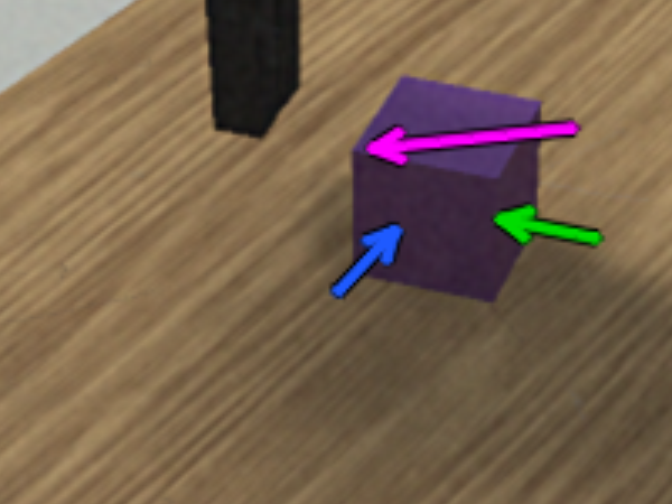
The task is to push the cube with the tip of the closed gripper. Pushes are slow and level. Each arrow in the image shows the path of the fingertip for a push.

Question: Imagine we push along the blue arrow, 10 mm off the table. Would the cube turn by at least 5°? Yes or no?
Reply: Yes
